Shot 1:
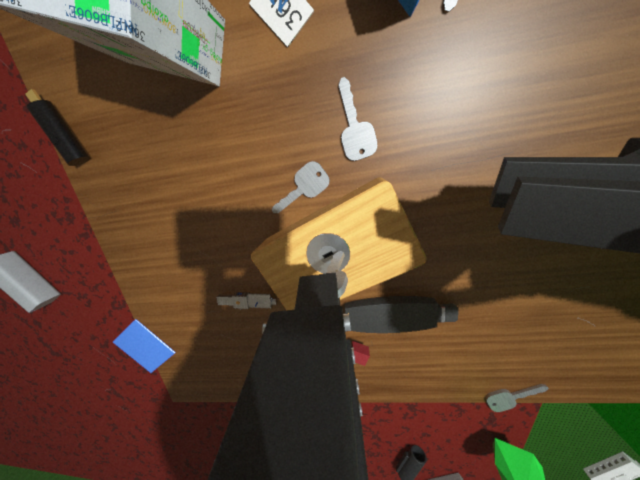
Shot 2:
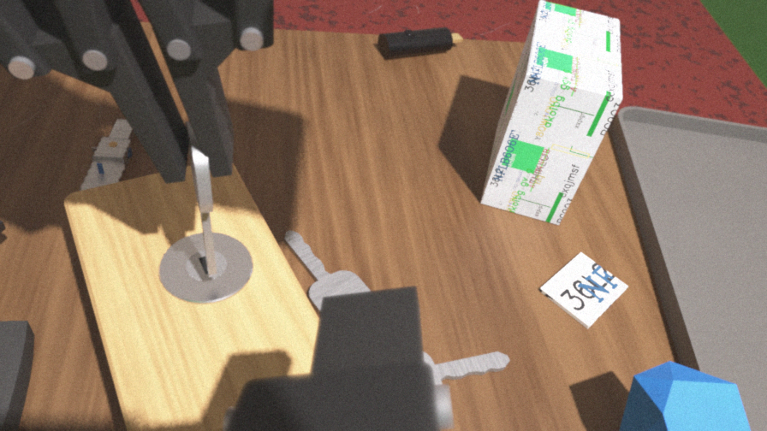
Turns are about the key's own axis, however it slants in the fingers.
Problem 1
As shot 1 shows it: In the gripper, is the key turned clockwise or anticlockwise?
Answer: Anticlockwise
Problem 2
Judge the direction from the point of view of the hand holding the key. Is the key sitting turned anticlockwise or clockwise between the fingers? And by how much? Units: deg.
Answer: 14 deg anticlockwise
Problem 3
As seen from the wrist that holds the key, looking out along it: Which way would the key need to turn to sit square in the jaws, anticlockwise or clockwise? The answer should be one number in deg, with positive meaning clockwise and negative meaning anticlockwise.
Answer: 14
